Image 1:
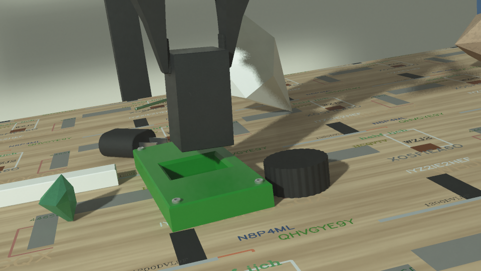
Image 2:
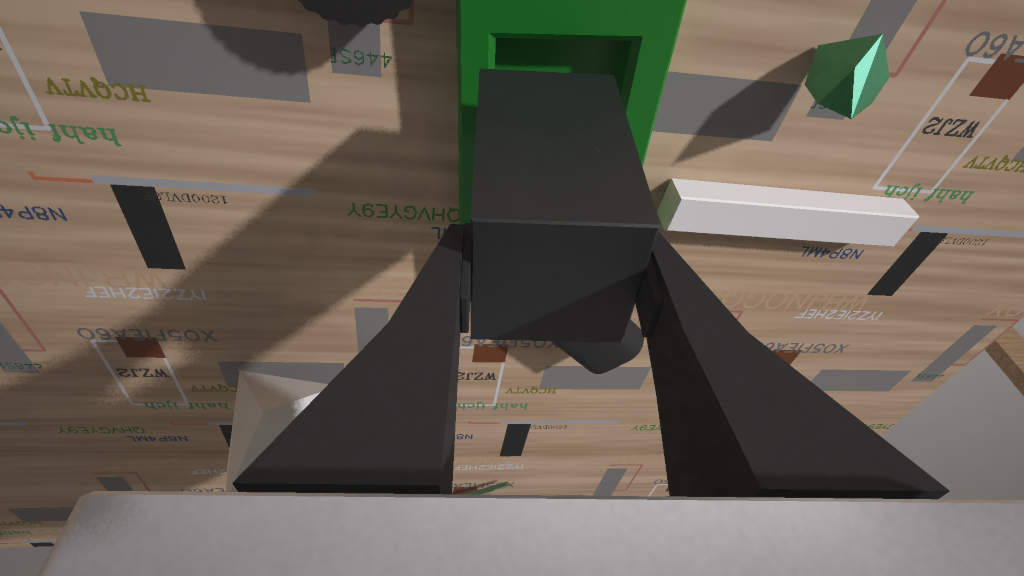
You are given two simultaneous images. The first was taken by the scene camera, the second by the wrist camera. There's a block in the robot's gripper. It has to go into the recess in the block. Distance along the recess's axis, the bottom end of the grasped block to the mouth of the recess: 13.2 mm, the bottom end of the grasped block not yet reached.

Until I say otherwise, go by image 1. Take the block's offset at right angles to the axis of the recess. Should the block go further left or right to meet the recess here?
left

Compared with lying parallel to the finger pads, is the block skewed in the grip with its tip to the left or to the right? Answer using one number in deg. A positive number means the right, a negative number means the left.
0

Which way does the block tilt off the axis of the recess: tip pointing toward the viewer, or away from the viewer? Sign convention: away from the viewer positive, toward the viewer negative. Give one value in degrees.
-1

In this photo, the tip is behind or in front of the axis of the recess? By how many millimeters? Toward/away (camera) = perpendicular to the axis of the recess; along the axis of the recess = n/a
1.4 mm behind

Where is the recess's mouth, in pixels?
[194, 164]

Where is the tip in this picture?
[201, 142]

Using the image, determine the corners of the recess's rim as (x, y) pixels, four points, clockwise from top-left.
[160, 163], [213, 152], [230, 165], [172, 178]

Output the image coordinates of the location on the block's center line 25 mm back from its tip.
[198, 104]

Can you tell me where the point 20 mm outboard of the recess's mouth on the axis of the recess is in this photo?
[189, 134]

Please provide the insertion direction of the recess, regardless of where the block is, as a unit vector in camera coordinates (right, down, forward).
[0.12, 0.96, 0.25]

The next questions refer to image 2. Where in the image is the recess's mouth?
[557, 106]

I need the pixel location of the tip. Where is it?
[540, 131]

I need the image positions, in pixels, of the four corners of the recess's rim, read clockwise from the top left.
[496, 40], [633, 43], [608, 161], [492, 161]

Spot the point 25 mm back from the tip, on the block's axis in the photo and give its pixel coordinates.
[546, 186]

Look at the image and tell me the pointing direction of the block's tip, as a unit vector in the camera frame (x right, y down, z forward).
[-0.01, -0.72, 0.69]

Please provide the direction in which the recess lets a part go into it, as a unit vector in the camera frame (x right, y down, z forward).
[-0.08, -0.72, 0.69]

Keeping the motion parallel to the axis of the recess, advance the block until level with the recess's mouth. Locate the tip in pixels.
[535, 106]

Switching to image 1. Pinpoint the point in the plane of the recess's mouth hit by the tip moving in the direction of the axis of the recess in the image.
[204, 162]

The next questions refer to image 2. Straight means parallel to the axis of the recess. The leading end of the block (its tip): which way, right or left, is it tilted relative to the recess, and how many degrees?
Right, 4°

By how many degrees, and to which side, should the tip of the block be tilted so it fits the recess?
4° to the left
